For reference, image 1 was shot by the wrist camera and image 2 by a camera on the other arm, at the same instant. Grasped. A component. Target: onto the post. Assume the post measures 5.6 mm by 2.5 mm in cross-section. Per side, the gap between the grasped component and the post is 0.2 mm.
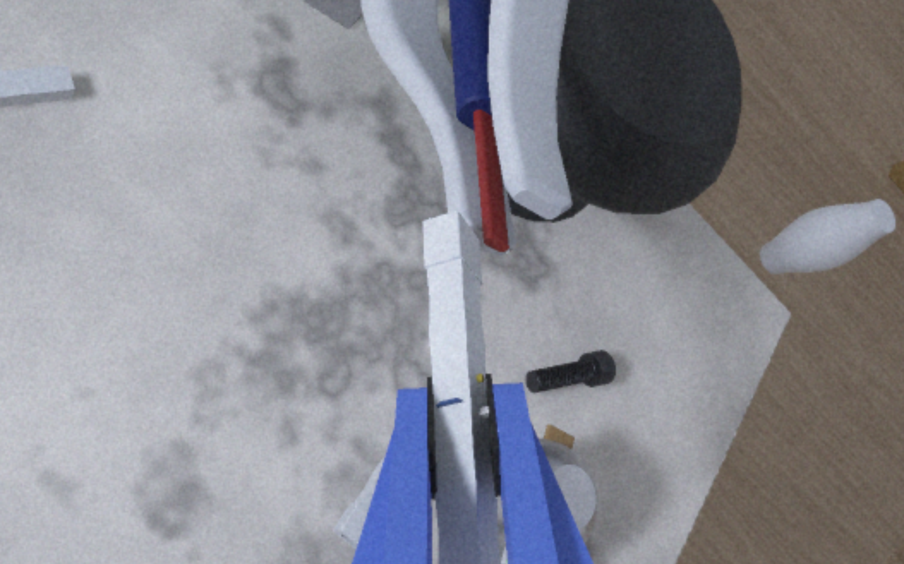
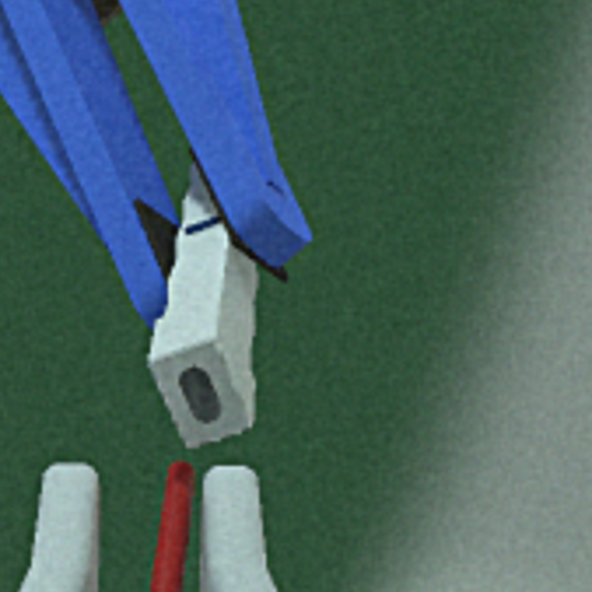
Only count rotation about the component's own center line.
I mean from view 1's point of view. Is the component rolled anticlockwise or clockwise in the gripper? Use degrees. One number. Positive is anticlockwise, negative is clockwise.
+22
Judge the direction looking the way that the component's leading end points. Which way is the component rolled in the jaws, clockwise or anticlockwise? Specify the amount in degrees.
anticlockwise, 22°
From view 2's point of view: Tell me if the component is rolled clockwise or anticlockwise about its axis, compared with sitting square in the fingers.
clockwise
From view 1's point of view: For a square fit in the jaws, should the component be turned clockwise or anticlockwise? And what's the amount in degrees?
clockwise, 22°
